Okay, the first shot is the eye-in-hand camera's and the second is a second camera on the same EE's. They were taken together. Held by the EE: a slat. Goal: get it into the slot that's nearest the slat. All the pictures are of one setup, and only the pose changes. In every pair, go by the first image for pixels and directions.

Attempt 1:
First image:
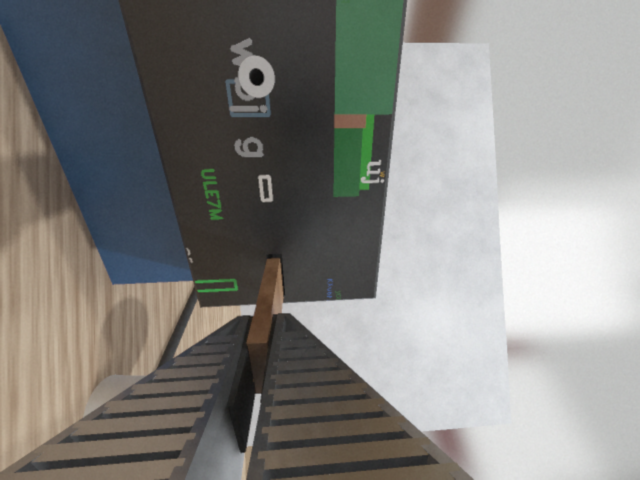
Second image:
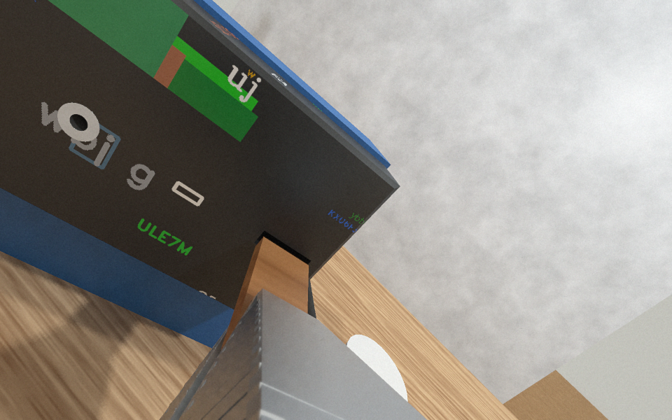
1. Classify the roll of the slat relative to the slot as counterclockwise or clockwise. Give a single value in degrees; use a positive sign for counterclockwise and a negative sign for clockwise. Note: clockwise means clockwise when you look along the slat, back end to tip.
0
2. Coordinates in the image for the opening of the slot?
(276, 275)
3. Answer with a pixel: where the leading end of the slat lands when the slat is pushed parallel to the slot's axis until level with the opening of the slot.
(276, 275)

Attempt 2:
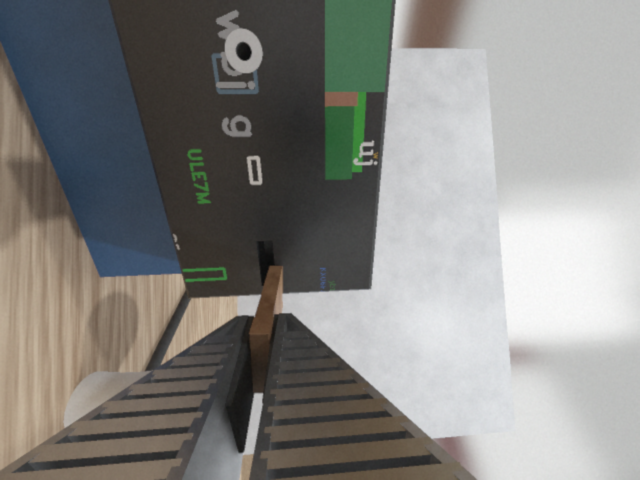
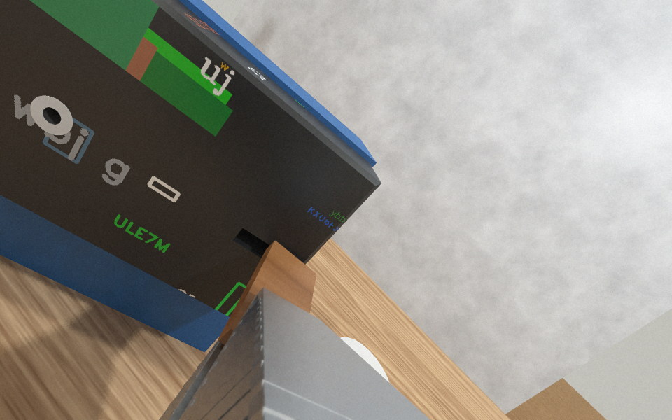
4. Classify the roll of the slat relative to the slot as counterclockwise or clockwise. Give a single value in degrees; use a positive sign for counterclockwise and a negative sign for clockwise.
-3
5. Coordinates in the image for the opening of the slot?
(266, 264)
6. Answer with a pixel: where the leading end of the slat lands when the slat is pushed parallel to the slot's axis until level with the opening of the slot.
(276, 285)

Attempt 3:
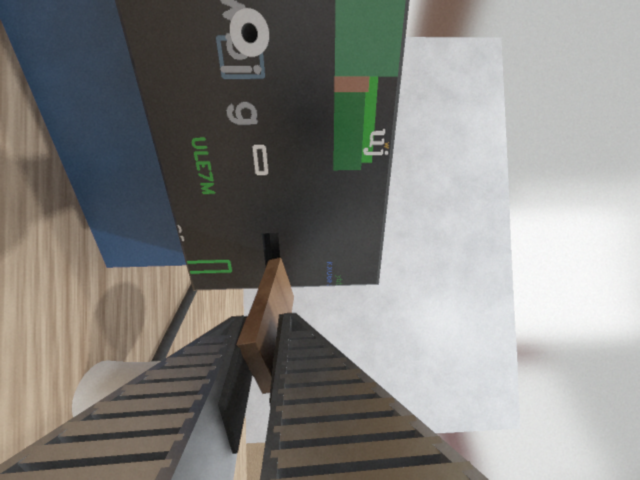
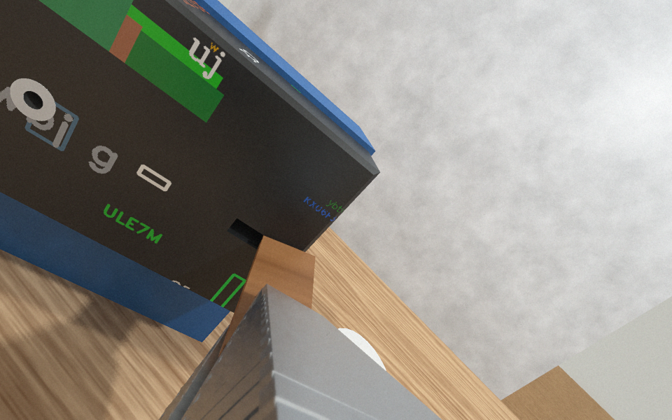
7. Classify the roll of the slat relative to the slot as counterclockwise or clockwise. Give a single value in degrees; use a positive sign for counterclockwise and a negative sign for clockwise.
13
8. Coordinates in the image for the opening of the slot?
(272, 257)
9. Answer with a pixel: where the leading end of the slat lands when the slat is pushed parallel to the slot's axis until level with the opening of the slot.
(282, 278)

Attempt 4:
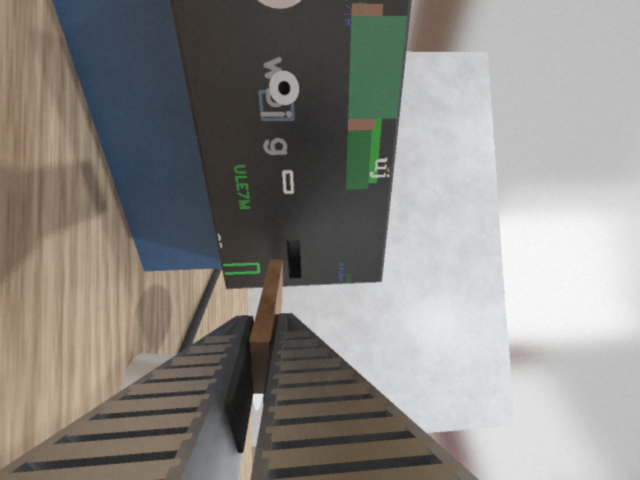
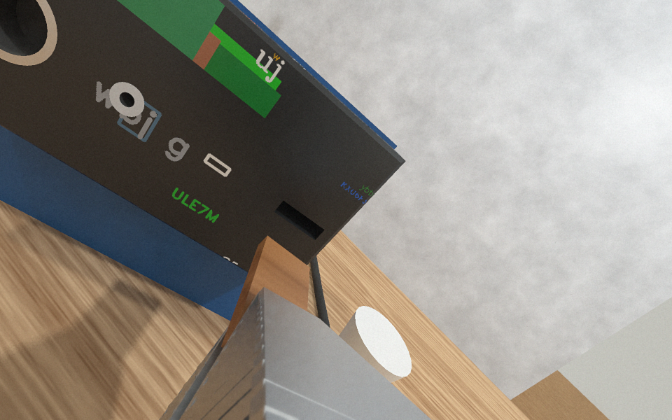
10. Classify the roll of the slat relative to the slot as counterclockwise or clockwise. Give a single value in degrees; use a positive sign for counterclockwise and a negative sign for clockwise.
-4
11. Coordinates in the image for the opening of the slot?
(294, 259)
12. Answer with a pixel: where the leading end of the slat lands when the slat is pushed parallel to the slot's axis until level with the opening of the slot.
(280, 260)

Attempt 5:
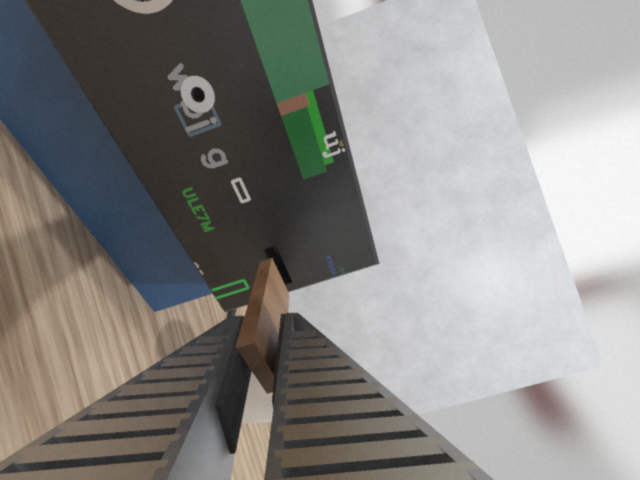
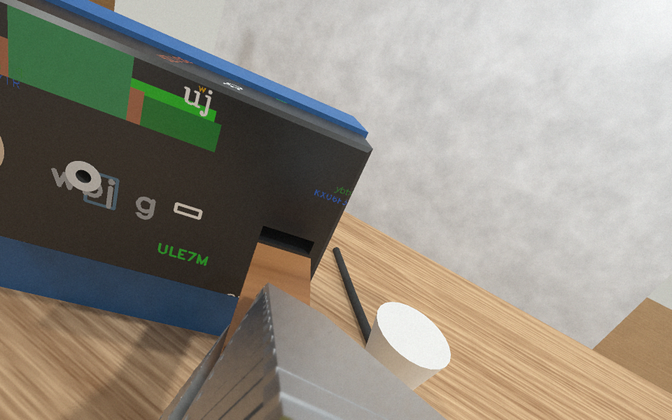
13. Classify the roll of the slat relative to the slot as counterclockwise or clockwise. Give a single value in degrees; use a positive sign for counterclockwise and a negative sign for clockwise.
0
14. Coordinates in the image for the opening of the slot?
(278, 266)
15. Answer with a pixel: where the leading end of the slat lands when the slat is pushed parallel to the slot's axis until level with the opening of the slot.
(277, 265)

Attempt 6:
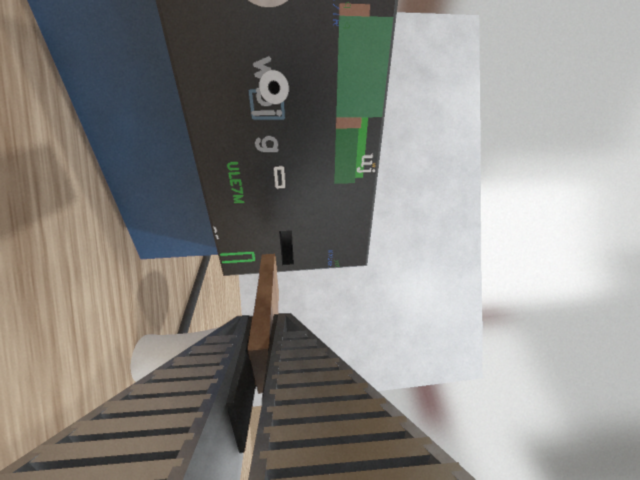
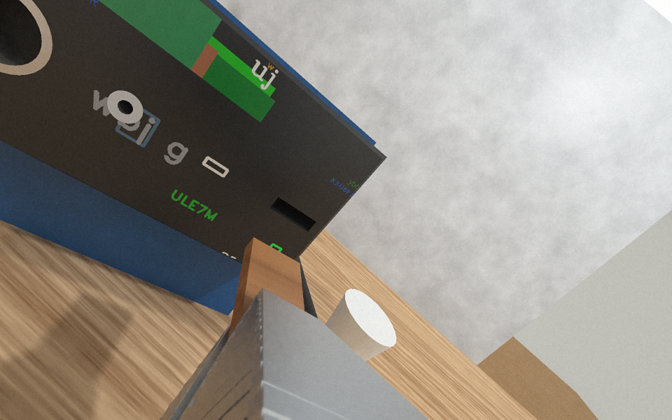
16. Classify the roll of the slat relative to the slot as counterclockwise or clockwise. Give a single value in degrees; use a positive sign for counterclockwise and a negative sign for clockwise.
0
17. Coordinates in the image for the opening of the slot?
(286, 248)
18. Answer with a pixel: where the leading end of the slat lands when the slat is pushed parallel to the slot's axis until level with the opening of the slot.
(273, 239)
